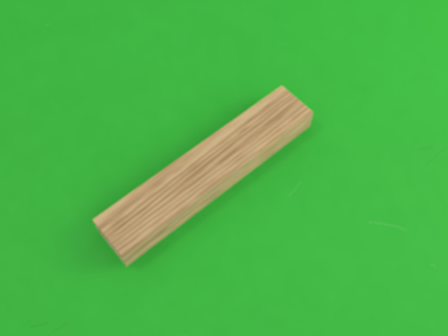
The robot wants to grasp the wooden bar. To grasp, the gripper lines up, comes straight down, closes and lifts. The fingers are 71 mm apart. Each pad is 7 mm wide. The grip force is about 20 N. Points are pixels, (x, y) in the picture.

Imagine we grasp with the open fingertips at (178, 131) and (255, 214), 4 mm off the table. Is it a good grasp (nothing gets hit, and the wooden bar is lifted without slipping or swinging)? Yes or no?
Yes
